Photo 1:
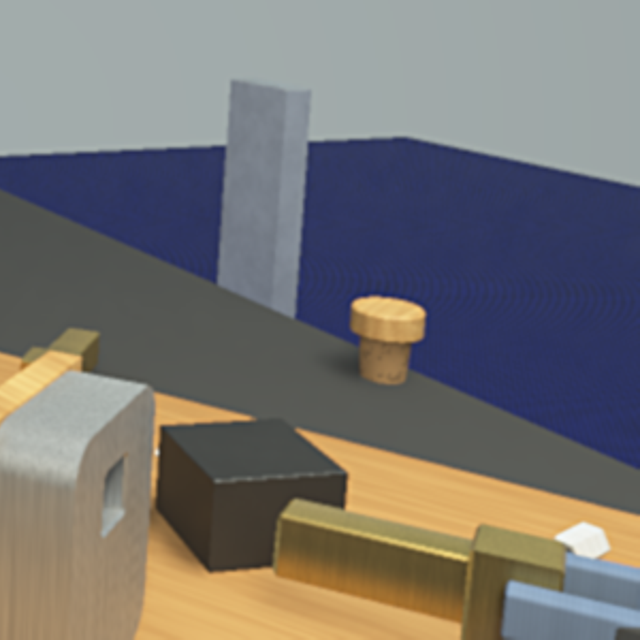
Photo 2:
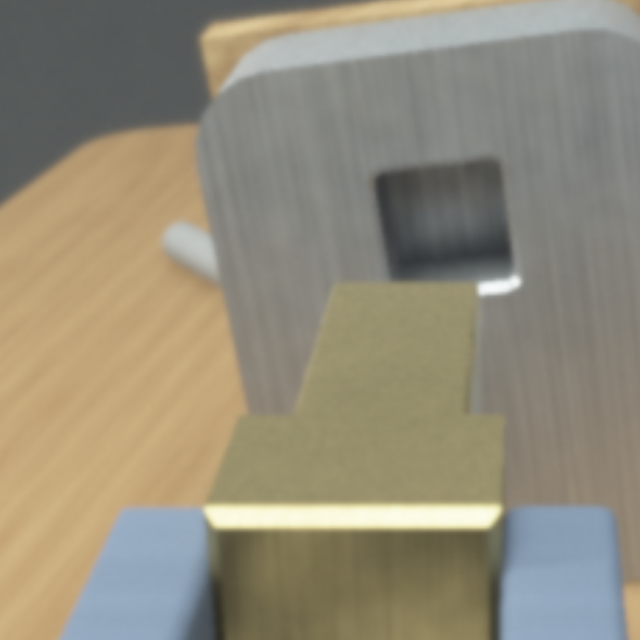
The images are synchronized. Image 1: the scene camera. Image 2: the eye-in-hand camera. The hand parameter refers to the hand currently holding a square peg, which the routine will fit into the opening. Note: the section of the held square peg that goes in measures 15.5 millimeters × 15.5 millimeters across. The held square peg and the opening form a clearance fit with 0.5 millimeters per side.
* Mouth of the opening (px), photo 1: (115, 494)
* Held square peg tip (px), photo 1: (281, 535)
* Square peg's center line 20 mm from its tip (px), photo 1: (365, 556)
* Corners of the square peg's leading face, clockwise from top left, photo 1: (290, 501), (284, 554), (272, 571), (278, 516)
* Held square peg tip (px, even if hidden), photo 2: (408, 348)
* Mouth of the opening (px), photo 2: (444, 229)
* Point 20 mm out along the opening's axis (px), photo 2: (437, 279)
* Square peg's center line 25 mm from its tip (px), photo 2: (392, 442)
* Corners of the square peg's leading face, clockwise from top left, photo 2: (342, 287), (471, 287), (473, 407), (347, 407)
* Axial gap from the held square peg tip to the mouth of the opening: 44 mm
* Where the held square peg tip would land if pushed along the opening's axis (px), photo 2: (429, 227)
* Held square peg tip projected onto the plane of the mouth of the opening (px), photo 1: (112, 495)
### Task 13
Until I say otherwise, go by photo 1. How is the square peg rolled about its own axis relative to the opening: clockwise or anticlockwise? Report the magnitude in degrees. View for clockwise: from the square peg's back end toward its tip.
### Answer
7° clockwise
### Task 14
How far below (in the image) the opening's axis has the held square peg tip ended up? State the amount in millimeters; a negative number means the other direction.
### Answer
0
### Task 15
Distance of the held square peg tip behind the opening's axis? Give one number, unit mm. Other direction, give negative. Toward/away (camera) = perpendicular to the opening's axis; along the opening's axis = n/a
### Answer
-2
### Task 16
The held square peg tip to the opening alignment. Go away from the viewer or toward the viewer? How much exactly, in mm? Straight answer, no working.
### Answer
2 mm away
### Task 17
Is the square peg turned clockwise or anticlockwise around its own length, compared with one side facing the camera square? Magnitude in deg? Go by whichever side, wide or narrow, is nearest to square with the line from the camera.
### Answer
19° anticlockwise
